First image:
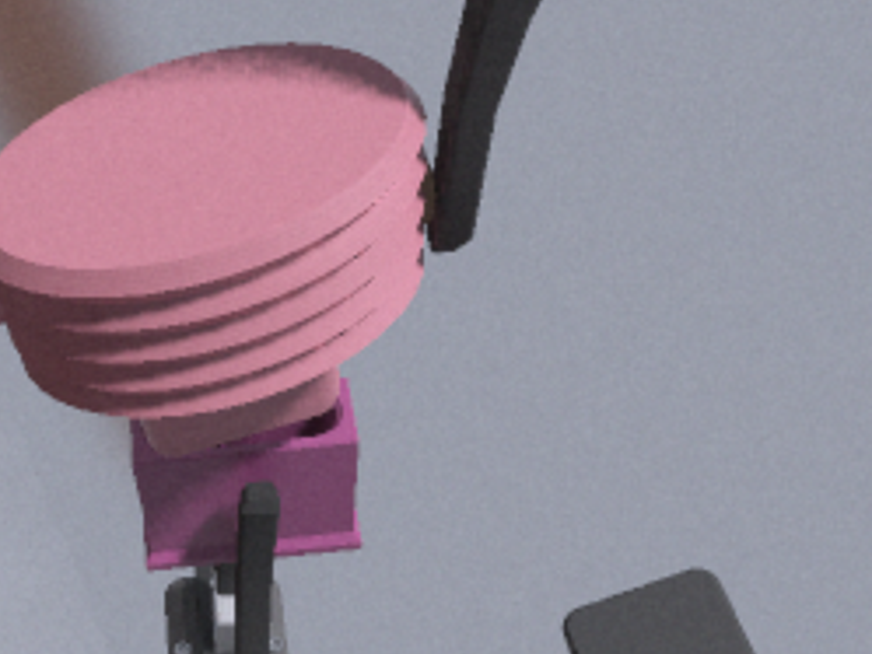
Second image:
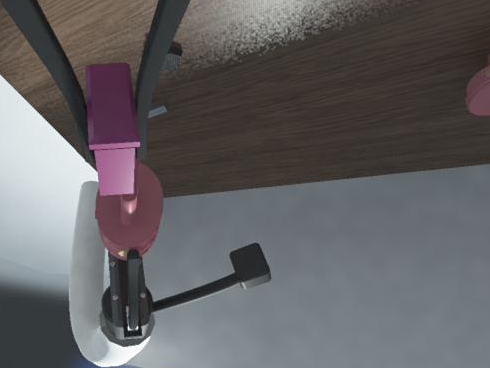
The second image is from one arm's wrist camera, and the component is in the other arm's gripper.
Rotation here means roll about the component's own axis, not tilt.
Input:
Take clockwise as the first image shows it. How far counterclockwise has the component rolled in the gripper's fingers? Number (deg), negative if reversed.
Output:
+9

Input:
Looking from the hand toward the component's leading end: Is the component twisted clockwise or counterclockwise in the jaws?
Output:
Counterclockwise

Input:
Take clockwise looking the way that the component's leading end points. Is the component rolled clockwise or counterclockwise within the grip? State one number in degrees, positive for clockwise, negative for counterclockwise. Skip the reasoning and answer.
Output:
-9

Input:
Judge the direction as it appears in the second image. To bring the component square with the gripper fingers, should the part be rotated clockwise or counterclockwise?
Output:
Counterclockwise
